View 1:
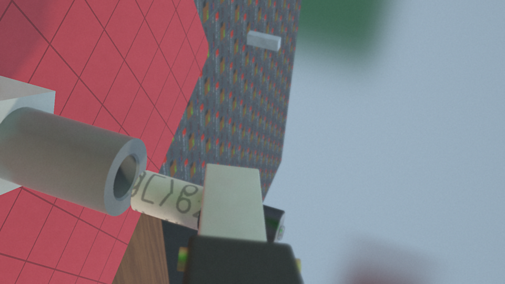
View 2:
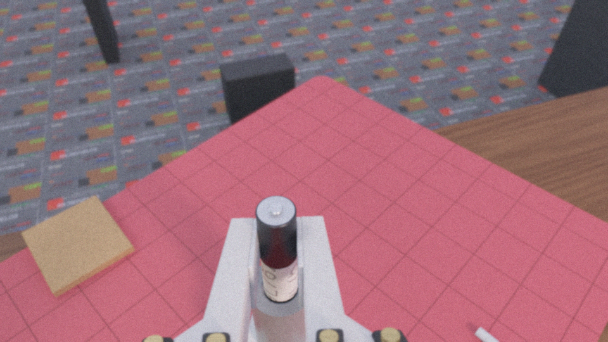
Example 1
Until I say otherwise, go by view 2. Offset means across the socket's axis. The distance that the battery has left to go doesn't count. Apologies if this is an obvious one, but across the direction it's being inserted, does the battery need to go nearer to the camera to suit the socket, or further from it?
further
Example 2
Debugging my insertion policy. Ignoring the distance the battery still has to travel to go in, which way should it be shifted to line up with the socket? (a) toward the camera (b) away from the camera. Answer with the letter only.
b
